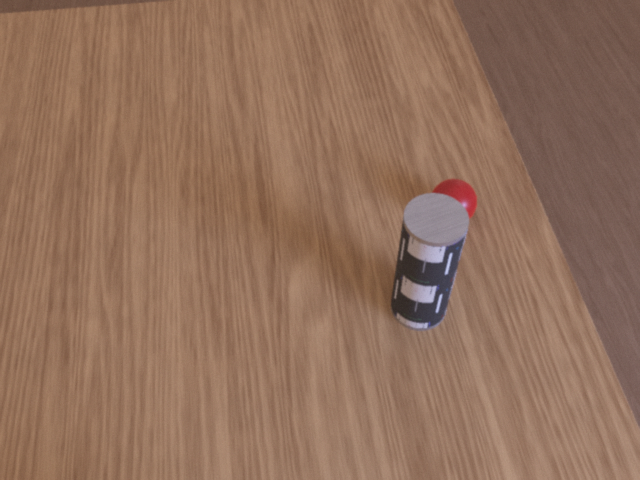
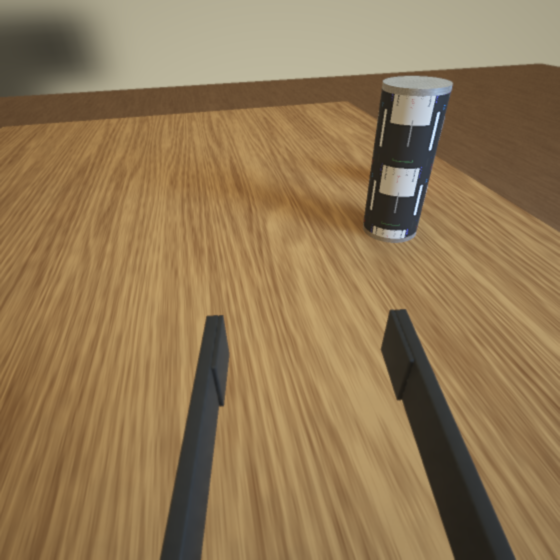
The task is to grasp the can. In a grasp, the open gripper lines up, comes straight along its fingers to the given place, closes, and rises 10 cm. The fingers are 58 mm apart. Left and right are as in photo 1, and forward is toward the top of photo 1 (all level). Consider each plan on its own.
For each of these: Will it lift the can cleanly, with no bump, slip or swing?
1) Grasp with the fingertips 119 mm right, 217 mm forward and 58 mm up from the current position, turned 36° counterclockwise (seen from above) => No
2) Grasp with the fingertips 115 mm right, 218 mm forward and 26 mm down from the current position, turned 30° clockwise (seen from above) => Yes
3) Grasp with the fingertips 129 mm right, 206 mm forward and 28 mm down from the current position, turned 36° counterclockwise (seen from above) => No
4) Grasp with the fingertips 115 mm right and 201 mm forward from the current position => No
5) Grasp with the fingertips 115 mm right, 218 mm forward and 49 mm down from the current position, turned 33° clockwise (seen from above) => Yes
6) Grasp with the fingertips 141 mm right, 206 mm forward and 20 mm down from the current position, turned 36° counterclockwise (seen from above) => No
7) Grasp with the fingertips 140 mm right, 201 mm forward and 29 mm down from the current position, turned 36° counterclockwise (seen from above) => No
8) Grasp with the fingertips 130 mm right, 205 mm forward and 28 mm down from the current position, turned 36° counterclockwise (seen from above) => No
